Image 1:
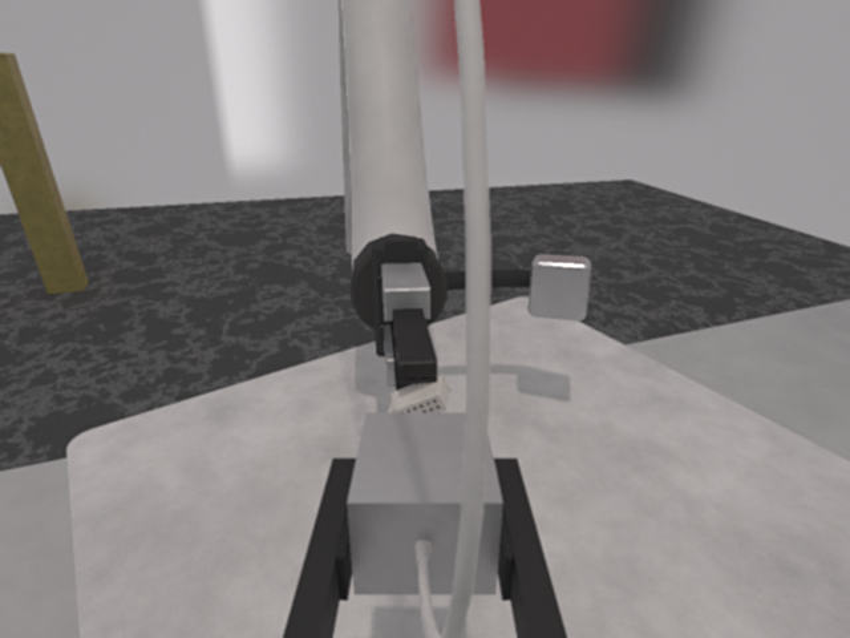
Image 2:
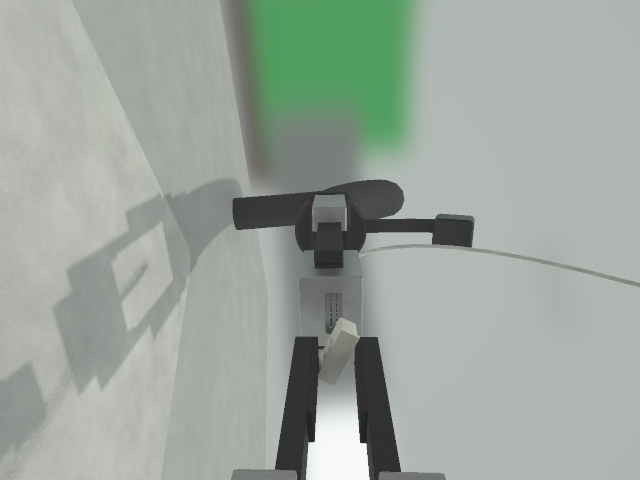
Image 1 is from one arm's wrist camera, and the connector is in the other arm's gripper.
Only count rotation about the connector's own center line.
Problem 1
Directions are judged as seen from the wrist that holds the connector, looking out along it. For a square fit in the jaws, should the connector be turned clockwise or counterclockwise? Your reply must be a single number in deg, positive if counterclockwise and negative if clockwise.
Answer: 26

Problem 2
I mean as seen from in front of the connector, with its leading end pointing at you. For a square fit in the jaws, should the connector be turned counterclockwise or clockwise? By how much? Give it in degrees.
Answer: 26 deg clockwise

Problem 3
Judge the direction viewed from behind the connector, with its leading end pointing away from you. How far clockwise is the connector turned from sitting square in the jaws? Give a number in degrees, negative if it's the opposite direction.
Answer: 26

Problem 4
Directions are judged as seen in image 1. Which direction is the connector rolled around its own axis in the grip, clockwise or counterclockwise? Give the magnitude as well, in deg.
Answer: 26 deg counterclockwise
